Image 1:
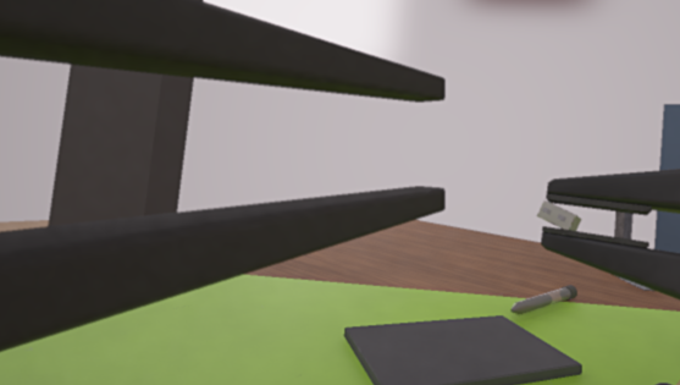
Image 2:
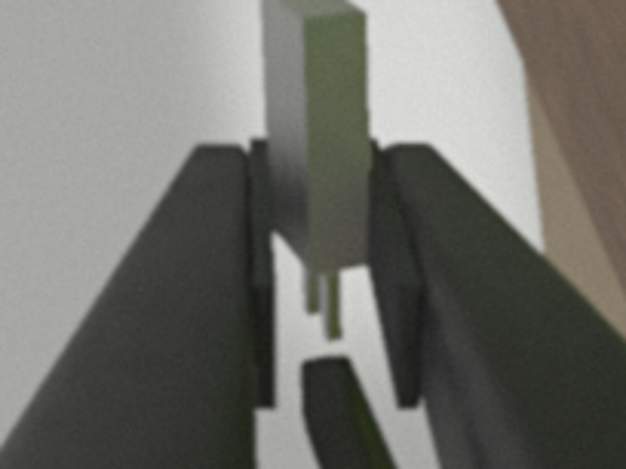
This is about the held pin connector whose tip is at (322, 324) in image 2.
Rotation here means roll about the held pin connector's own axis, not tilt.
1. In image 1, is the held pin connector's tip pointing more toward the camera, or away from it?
Toward

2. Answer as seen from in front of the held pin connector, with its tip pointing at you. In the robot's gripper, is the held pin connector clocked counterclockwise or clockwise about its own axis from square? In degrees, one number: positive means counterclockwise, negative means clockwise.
-18

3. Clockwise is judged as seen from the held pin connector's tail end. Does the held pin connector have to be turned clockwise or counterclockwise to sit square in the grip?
Clockwise

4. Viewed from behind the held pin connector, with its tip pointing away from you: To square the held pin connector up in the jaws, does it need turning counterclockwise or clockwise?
Clockwise

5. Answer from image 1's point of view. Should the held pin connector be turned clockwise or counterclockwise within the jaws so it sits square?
Counterclockwise
